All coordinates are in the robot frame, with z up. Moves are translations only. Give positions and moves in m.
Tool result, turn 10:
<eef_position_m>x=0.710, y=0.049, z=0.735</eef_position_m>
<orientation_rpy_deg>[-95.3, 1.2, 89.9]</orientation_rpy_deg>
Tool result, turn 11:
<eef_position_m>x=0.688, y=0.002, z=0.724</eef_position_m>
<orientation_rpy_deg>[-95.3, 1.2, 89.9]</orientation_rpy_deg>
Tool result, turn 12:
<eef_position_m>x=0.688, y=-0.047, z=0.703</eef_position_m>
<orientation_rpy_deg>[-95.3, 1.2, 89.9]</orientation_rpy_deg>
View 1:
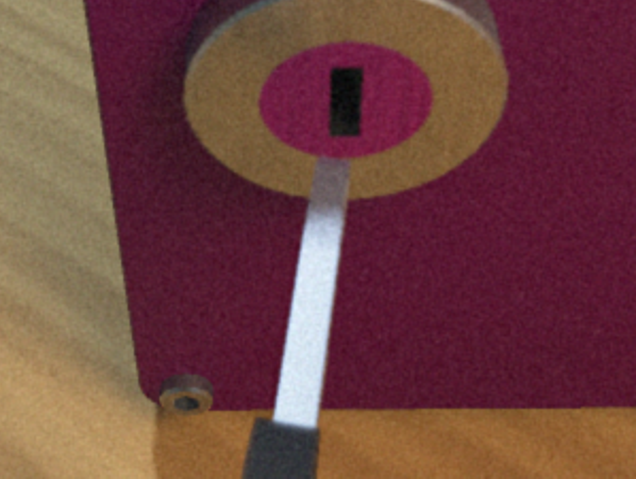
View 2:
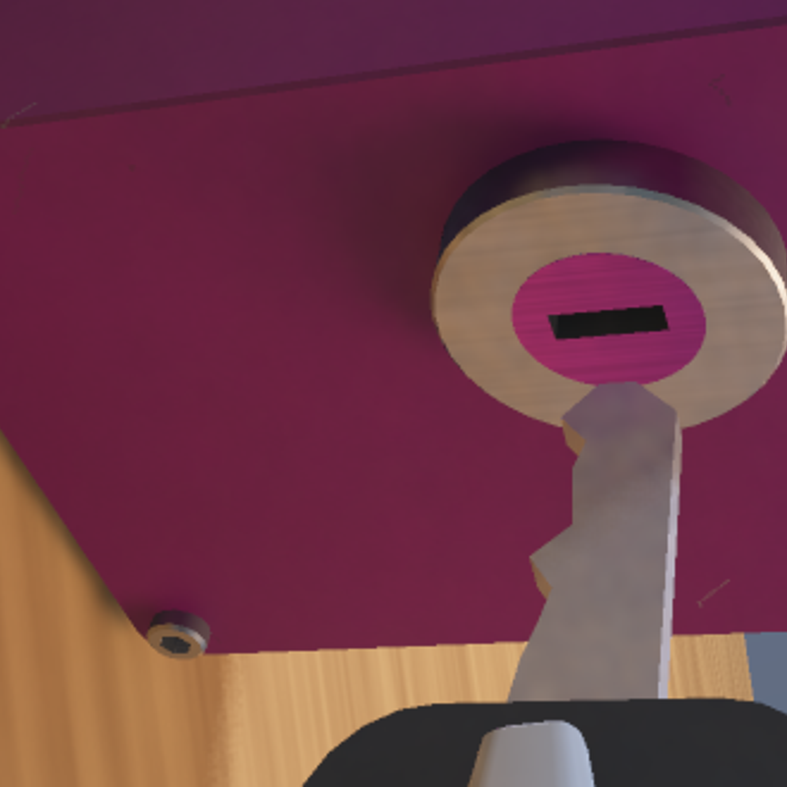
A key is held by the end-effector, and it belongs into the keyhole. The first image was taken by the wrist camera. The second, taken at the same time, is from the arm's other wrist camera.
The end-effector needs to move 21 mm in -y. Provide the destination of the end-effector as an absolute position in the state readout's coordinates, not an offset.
x=0.688, y=-0.068, z=0.703

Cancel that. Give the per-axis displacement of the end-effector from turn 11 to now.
x=0.000, y=-0.049, z=-0.021

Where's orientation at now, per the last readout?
[-95.3, 1.2, 89.9]
